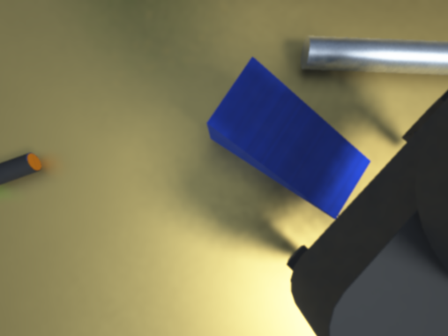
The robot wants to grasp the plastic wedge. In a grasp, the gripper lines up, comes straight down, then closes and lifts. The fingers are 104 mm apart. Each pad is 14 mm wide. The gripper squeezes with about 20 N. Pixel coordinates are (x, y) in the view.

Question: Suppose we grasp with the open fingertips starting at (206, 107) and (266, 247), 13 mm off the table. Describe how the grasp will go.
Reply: It slips out as the fingers close.
